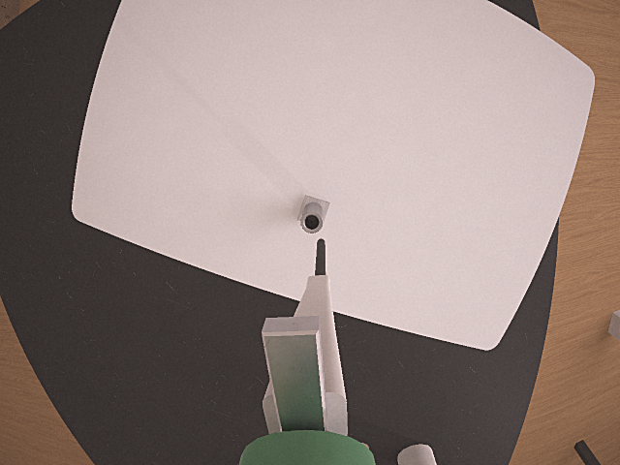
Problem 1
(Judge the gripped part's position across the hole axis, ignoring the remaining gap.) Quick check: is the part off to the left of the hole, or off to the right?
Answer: It's off to the right.
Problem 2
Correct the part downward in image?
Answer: No
